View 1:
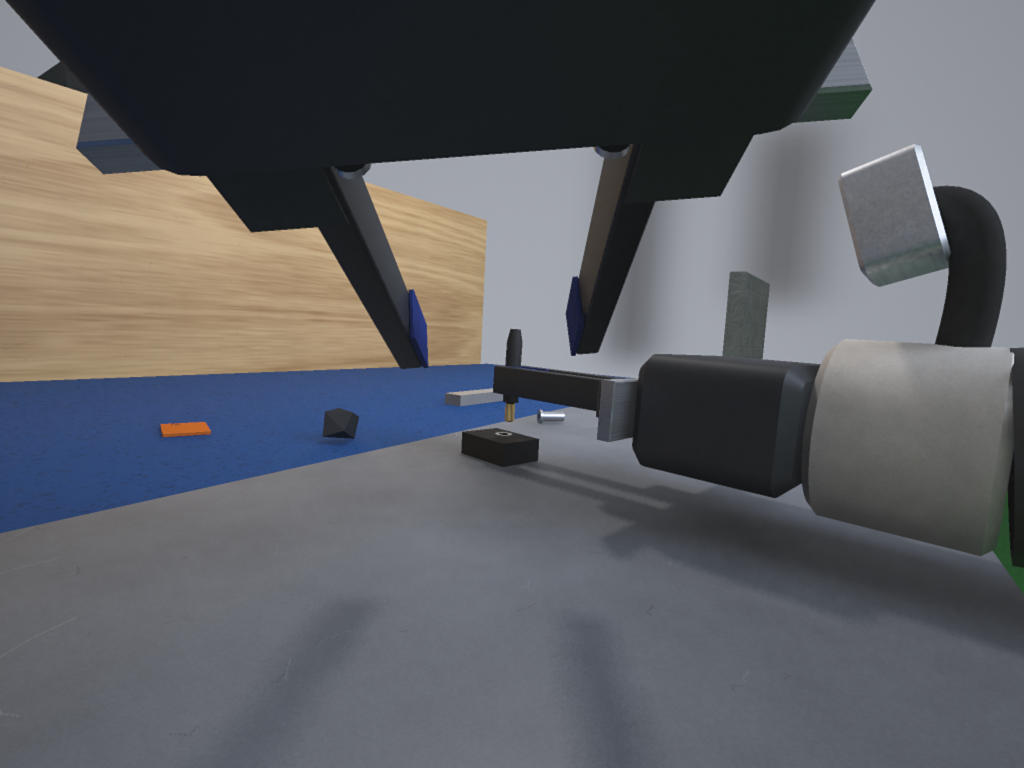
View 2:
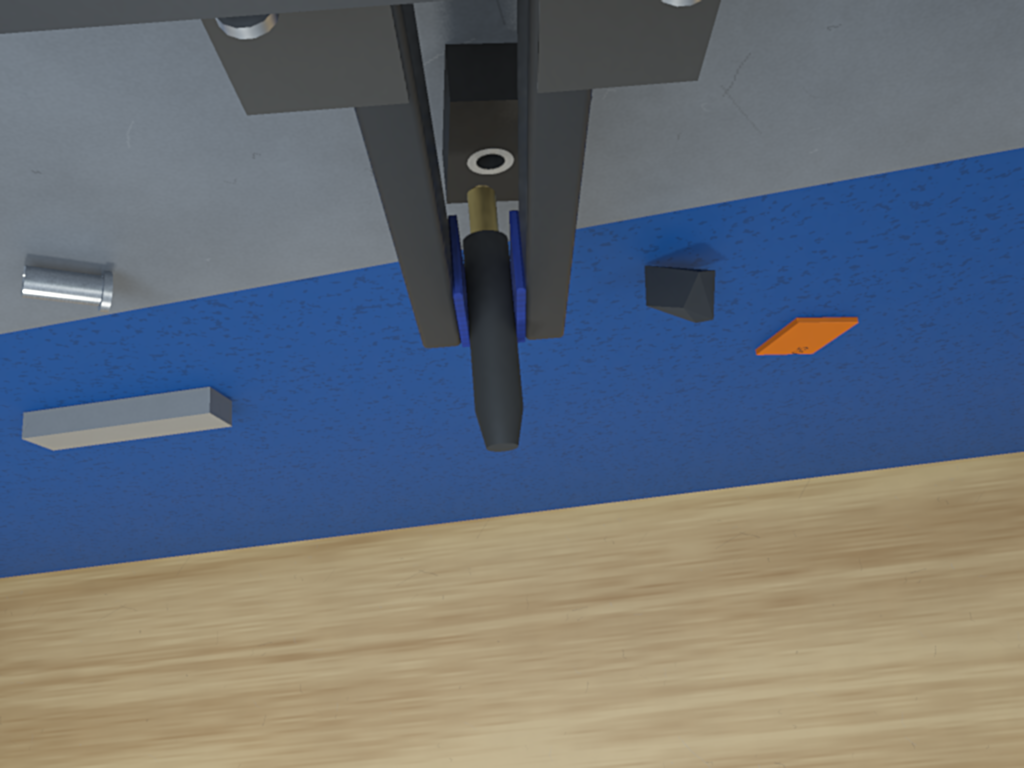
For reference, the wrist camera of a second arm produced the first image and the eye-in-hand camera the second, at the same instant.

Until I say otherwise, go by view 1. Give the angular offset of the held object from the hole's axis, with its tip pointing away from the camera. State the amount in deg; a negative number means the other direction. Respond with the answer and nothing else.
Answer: 0

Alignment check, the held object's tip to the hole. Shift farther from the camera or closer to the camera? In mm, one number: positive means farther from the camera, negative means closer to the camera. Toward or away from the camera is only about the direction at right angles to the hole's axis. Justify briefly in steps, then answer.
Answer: View 1: tip at (509, 421), hole at (503, 433)
View 2: tip at (481, 190), hole at (490, 161)
Let g be the gap along the axis, d the offset away from view 1's camera, and s the offset to the right in view 1
s ≈ 2.7 mm
In view 1 it looks 7.1 mm out along the axis: 0.98 g + 0.19 d = 7.1
In view 2 it looks -2.4 mm across the axis (right is positive): -0.75 d - 0.66 s = -2.4
Solving: g = 7.1 mm, d = 0.8 mm
So: -0.8

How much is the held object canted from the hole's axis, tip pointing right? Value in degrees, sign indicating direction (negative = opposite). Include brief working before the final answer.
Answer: Tip at (509, 421)
50 mm back along its center line: (515, 332)
If it were straight, that would be at (513, 332)
The difference has a component of 1.7 px right
At about 1.81 px/mm, that's 1.7 / 1.81 = 0.9 mm
Its back end leans asin(0.9 / 50) = 1° that way, so its tip points left
So: -1
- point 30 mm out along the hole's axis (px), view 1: (506, 380)
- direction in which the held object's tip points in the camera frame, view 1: [-0.07, 0.99, 0.10]
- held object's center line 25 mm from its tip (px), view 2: (490, 308)
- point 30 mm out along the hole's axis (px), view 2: (505, 300)
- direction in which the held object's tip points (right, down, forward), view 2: [-0.08, -0.94, 0.32]
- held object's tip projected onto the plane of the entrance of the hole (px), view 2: (477, 158)
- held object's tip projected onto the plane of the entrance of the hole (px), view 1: (508, 433)

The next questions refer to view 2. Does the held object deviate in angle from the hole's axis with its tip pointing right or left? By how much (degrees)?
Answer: 1° right
